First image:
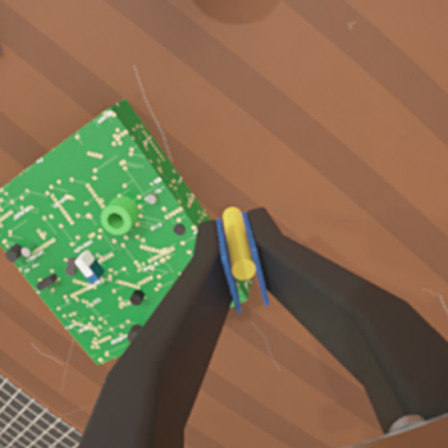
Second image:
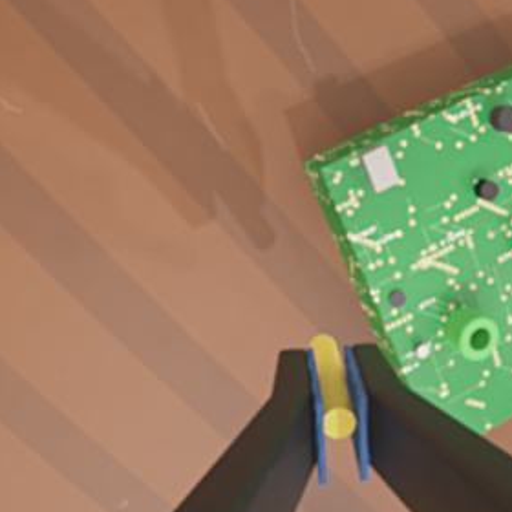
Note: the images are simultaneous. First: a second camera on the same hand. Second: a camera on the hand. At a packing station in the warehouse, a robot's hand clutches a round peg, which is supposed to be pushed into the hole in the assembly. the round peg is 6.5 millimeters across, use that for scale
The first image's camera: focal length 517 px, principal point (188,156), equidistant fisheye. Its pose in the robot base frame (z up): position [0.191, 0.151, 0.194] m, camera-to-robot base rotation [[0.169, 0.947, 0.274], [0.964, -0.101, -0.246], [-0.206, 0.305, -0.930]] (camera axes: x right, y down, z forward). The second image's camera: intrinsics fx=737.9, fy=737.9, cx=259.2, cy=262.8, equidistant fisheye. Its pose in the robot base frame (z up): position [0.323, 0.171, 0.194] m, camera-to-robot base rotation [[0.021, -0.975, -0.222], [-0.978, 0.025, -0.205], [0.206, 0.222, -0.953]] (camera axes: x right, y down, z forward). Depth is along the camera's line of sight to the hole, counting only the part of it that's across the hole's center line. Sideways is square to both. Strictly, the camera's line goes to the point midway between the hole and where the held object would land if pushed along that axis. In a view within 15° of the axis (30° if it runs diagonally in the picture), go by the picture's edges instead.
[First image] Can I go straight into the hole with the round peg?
Not yet. Swing the round peg's rear end 8.6 deg left and 8.7 deg away from the camera, pivoting on its tip. Shift the round peg 36.3 mm left and 26.0 mm away from the camera. Then slide it straight in.
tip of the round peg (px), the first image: (232,216)
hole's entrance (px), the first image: (115,220)
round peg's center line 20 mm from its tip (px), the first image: (237,238)
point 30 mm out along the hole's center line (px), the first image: (85,258)
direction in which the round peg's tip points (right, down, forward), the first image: [0.00, -0.25, 0.97]
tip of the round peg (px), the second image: (322,347)
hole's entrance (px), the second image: (480,339)
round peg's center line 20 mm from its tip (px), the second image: (329,379)
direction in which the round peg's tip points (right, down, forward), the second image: [0.00, -0.25, 0.97]
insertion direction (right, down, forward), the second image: [-0.21, -0.22, 0.95]
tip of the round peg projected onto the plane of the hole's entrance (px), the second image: (321,346)
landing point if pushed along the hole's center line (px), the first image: (232,215)
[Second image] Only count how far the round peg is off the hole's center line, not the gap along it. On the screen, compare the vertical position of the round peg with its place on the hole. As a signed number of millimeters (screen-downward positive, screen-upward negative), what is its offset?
+27.4 mm
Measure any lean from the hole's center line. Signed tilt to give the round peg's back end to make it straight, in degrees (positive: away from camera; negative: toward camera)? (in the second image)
+8.4°
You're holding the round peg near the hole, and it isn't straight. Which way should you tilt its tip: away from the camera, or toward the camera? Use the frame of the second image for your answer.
toward
